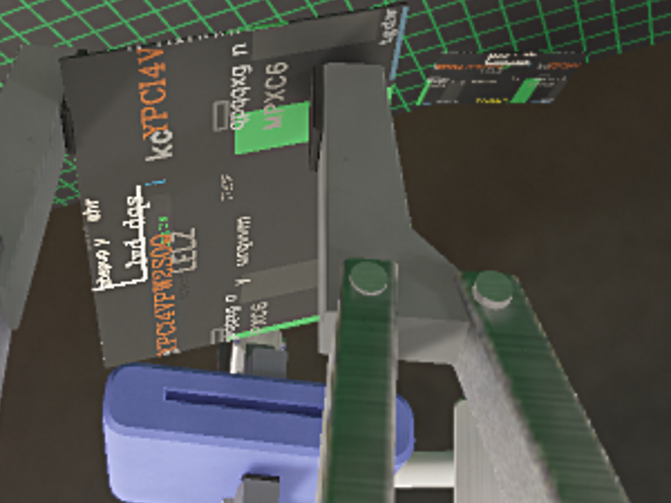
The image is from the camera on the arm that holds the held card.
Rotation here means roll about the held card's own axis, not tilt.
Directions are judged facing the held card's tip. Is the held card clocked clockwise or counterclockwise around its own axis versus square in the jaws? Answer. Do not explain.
Clockwise

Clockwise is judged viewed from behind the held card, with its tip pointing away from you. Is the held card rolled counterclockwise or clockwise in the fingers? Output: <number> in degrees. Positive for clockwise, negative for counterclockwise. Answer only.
-19
